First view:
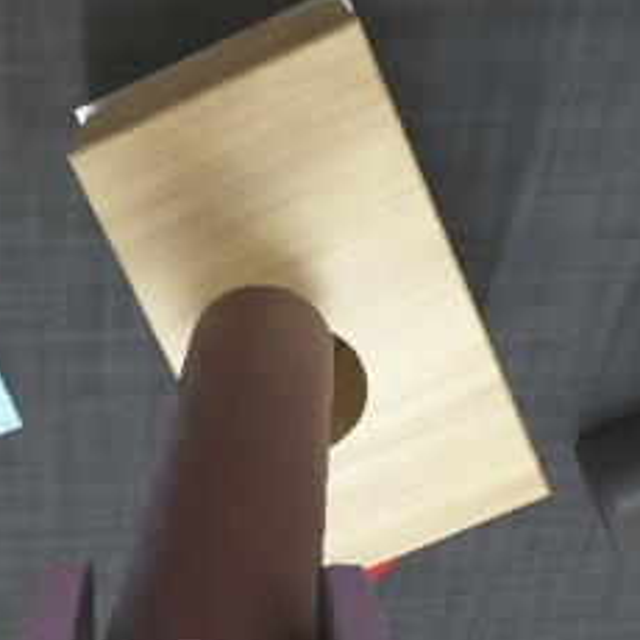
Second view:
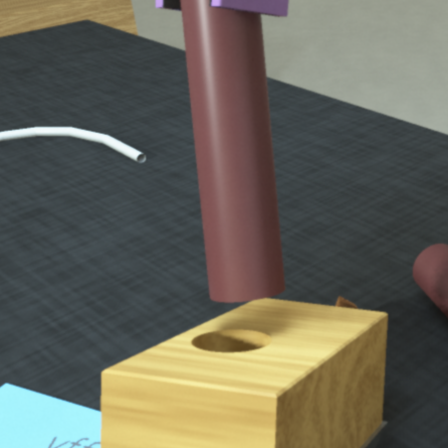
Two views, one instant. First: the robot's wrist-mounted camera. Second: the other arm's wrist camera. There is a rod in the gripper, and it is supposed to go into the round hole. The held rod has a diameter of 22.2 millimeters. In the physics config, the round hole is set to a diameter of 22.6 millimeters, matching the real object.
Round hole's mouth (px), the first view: [298, 391]
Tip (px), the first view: [261, 353]
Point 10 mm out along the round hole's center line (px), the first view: [302, 412]
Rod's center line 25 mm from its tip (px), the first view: [250, 422]
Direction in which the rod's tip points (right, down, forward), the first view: [0.09, -0.45, 0.89]
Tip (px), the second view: [248, 292]
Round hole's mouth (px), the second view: [232, 340]
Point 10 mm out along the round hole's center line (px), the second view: [233, 307]
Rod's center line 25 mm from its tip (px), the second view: [240, 212]
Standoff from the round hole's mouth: 11.5 mm
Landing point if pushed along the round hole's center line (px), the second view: [246, 329]
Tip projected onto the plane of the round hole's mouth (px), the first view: [259, 331]
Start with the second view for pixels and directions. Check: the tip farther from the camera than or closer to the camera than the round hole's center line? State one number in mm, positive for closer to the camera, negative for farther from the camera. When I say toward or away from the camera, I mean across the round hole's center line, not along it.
-11.3
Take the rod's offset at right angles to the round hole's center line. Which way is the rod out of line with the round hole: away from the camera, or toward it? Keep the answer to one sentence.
It is out of line away from the camera.
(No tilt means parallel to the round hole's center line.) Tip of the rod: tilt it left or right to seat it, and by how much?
Left by 7°
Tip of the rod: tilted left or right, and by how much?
Right by 7°
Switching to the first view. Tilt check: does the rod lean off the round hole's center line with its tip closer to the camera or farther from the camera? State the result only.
Closer
